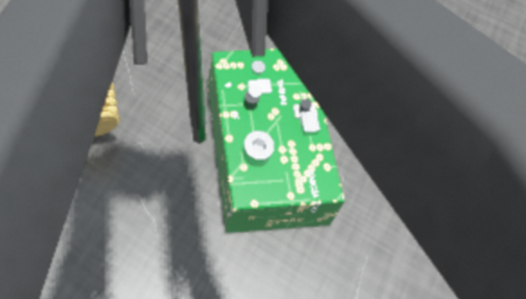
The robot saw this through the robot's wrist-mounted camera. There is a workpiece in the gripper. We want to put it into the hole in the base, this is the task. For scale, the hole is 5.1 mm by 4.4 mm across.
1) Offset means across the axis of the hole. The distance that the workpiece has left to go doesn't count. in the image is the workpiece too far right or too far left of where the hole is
too far left

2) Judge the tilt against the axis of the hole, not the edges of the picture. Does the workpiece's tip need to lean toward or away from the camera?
It needs to lean toward the camera.

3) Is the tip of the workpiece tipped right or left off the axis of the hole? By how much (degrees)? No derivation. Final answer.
right, 5°

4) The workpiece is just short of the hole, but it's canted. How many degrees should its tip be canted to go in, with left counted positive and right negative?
+5°

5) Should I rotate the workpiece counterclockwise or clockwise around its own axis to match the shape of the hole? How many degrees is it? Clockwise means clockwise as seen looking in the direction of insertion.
Unclear from this view: probably between 6° clockwise and 25° counterclockwise. I'd look again from closer, or from another side.

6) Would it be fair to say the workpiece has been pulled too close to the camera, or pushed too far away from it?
pulled

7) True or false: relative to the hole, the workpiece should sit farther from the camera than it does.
True
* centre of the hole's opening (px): (259, 145)
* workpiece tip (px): (199, 137)
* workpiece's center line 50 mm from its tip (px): (192, 51)
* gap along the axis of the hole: 7 mm
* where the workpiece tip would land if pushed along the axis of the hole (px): (197, 147)
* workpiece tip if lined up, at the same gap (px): (262, 134)
